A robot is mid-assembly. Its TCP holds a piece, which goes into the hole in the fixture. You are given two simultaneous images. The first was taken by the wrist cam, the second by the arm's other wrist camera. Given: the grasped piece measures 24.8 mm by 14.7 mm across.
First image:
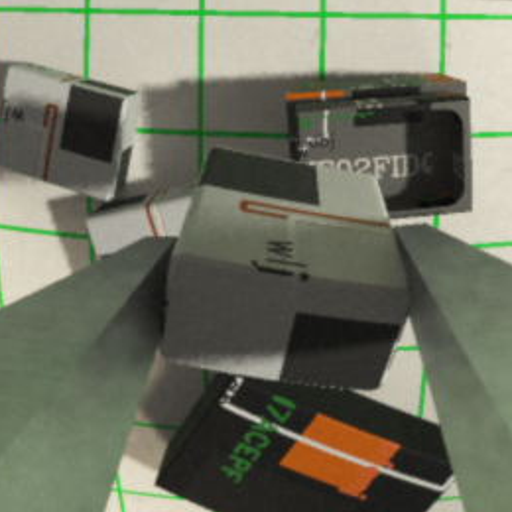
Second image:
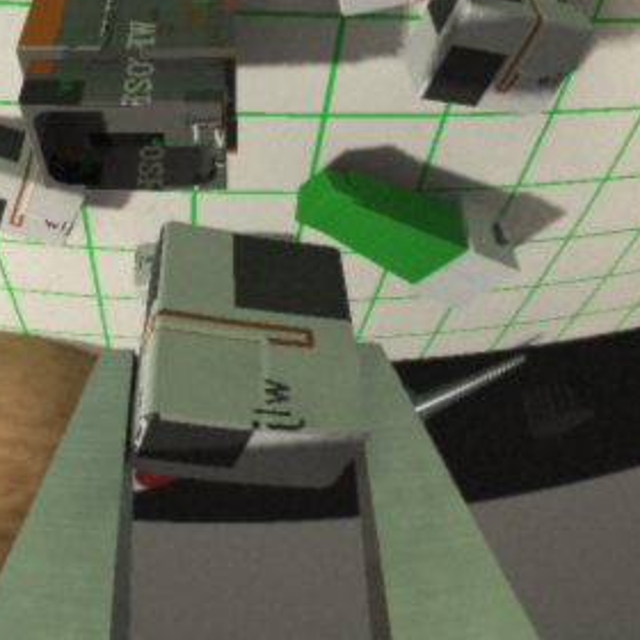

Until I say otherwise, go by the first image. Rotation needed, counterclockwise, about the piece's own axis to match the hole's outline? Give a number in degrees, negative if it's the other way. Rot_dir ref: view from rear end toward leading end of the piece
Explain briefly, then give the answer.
Across its leading end, its midline runs from [204, 189] to [363, 217]
Matched to the hole, that would run from [204, 208] to [366, 199]
So it's rolled about 15° clockwise
Answer: +15
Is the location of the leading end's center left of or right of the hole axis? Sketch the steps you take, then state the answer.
Leading end at [284, 204], hole at [387, 163]
Gap along the axis ≈ 22.4 mm
Pushed straight in, it lands at [288, 170]
Its miss has a component of 99.3 px left
Scale that way ≈ 5.52 px/mm
Offset = 99.3 / 5.52 = 18.0 mm
Answer: left
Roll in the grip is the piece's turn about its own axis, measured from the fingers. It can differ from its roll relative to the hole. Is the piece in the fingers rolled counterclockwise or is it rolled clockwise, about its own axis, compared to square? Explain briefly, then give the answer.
Across its leading end, its midline runs from [204, 189] to [363, 217]
Square in the fingers, that would run from [204, 208] to [366, 199]
So it's rolled about 15° clockwise
Answer: clockwise
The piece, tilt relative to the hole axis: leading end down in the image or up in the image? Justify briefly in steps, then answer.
Leading end at [284, 204]
30 mm back along its center line: [282, 331]
If it were straight, that would be at [276, 286]
The difference has a component of 46.3 px down in the image
At about 8.6 px/mm, that's 46.3 / 8.6 = 5.4 mm
Its rear end leans asin(5.4 / 30) = 10° that way, so its leading end points up in the image
Answer: up
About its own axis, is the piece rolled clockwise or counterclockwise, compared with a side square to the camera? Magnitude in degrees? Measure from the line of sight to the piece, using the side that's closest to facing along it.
clockwise, 10°
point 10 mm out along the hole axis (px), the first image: [395, 176]
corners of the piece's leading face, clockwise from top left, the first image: [212, 147], [374, 177], [353, 256], [198, 229]
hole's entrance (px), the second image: [126, 150]
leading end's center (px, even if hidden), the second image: [242, 267]
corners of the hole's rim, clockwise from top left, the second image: [29, 110], [213, 109], [217, 185], [51, 184]
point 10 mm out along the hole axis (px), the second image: [120, 199]
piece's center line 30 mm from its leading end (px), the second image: [246, 455]
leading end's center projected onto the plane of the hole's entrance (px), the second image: [238, 148]
